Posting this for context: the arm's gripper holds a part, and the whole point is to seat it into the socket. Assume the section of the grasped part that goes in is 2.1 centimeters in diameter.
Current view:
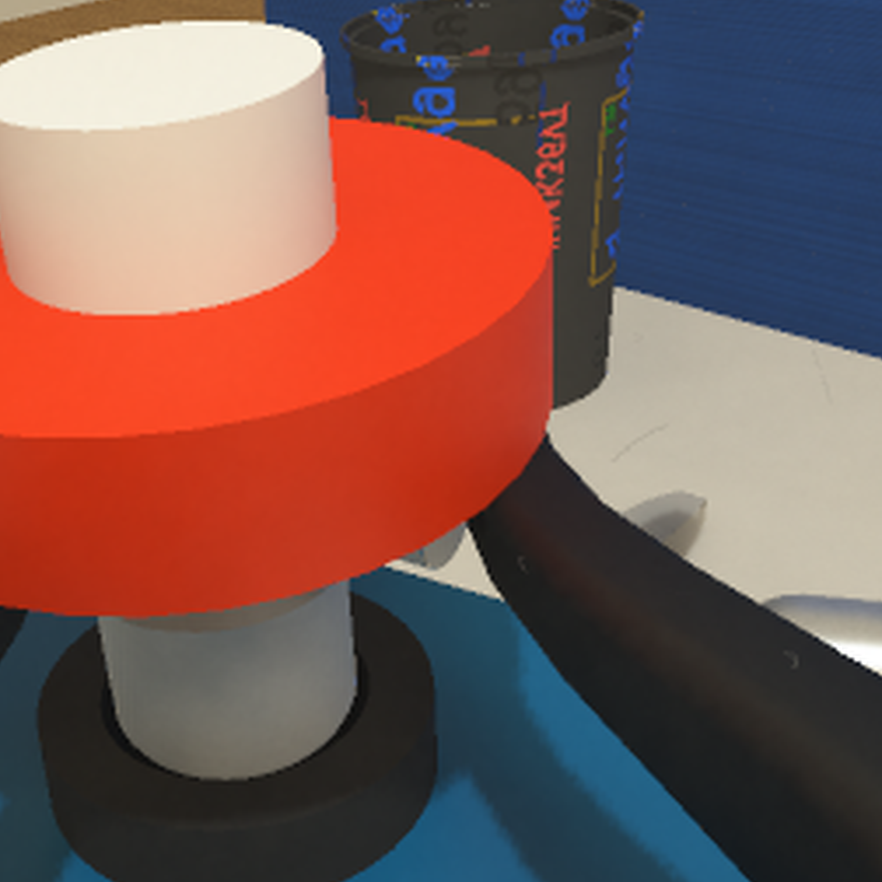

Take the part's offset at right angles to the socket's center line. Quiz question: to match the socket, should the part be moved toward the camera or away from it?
Away from it
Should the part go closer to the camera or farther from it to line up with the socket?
Farther
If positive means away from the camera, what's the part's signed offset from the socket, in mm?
-2 mm
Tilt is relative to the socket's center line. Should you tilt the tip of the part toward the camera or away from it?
toward
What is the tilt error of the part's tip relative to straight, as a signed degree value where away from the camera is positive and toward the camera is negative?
+3°
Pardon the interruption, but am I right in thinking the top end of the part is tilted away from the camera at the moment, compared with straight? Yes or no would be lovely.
No
